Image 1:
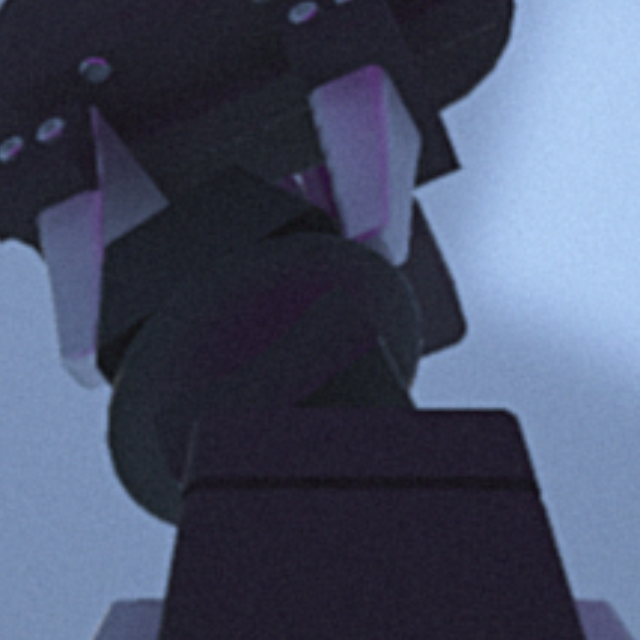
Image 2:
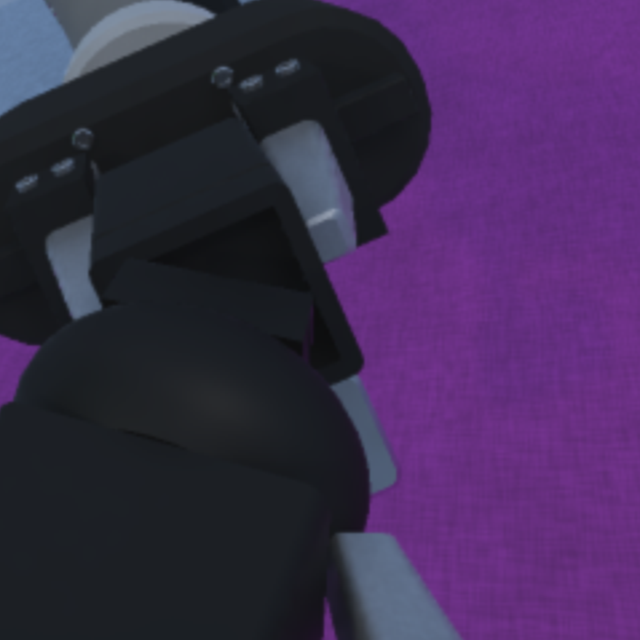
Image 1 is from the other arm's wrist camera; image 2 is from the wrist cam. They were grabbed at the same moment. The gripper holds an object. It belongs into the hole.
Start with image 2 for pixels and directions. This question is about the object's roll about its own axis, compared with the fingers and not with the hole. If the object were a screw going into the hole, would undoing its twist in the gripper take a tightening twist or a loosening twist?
It would take a tightening twist of 3 degrees.
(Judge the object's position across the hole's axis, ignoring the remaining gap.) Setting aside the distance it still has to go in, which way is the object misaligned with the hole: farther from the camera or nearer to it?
Farther
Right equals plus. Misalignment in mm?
-3 mm
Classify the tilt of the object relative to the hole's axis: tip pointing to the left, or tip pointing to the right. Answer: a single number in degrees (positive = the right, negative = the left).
24
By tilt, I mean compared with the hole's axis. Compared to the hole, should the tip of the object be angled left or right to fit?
Left.
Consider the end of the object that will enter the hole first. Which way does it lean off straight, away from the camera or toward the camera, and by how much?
Toward the camera, 4°
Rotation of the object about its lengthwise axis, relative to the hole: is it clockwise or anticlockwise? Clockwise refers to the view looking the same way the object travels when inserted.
clockwise
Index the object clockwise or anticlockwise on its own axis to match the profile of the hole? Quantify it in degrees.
anticlockwise, 25°
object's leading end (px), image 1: (327, 478)
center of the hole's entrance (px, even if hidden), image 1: (355, 534)
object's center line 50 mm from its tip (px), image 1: (195, 246)
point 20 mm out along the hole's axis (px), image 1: (347, 394)
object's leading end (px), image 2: (217, 351)
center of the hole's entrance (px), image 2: (227, 318)
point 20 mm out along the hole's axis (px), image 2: (251, 399)
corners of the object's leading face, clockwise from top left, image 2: (133, 258), (309, 293), (302, 446), (136, 402)
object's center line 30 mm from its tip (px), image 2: (145, 543)
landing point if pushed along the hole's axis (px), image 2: (211, 327)
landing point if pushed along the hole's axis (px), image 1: (328, 532)
